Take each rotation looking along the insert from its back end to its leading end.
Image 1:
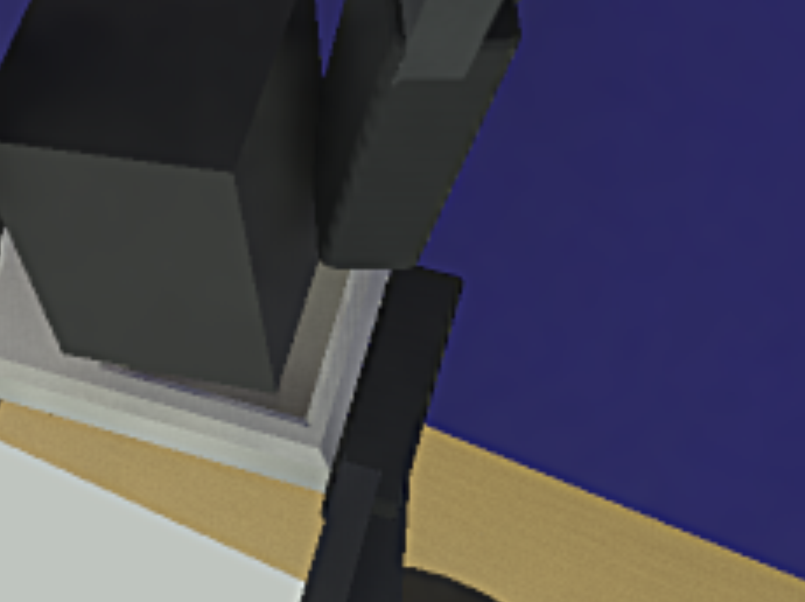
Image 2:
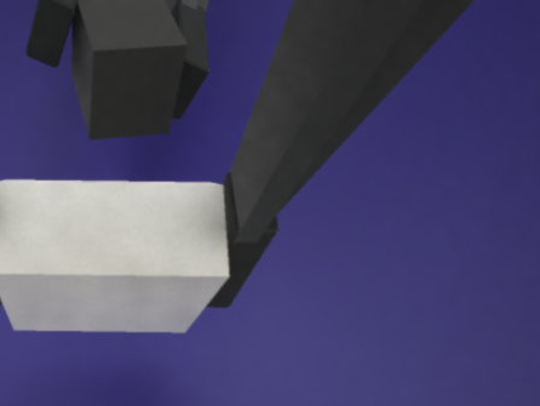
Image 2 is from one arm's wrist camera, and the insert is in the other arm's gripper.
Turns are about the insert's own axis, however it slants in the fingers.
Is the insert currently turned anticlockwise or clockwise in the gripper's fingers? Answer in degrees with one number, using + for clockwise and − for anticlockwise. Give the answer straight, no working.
19
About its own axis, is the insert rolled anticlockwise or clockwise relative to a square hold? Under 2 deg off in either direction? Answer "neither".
clockwise
